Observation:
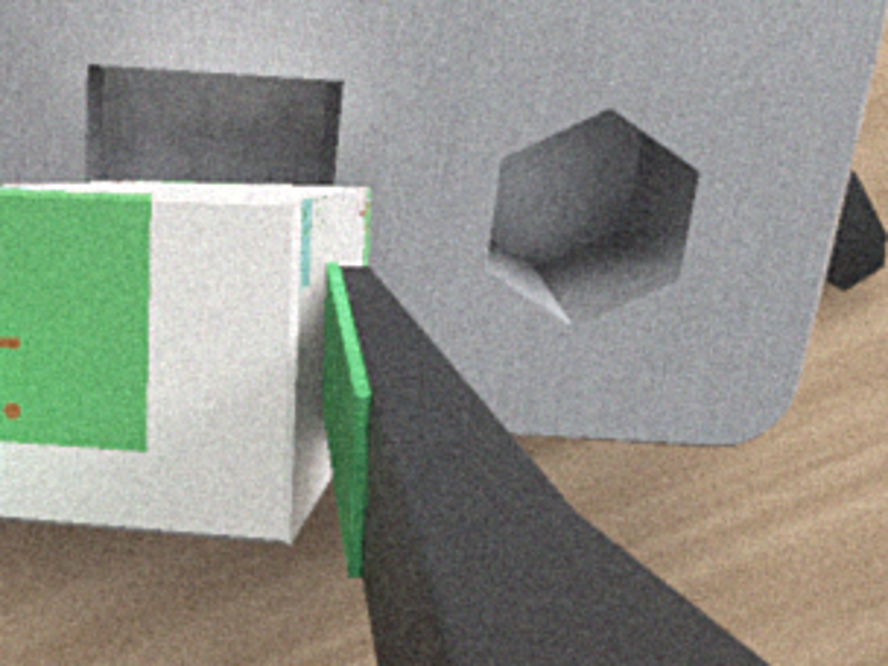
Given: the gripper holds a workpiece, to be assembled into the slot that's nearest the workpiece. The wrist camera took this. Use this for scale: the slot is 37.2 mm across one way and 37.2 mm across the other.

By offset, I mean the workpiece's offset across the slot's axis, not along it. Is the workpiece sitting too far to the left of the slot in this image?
No

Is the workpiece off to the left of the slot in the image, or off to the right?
It's off to the right.

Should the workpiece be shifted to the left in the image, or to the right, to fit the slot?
It should be shifted to the left.

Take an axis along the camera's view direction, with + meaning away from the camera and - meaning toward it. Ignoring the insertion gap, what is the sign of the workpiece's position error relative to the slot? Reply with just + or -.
+

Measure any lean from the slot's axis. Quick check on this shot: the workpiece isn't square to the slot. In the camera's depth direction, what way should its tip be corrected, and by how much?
Toward the camera, 14°

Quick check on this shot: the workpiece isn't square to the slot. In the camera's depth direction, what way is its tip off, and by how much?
Away from the camera, 14°

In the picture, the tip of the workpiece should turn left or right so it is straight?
left

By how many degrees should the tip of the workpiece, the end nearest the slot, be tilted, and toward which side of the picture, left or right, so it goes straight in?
12° to the left

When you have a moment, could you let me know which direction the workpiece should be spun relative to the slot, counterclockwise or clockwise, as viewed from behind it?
Clockwise

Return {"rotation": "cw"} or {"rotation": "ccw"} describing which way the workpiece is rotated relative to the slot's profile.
{"rotation": "ccw"}

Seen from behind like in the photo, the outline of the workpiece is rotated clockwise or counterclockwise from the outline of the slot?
counterclockwise
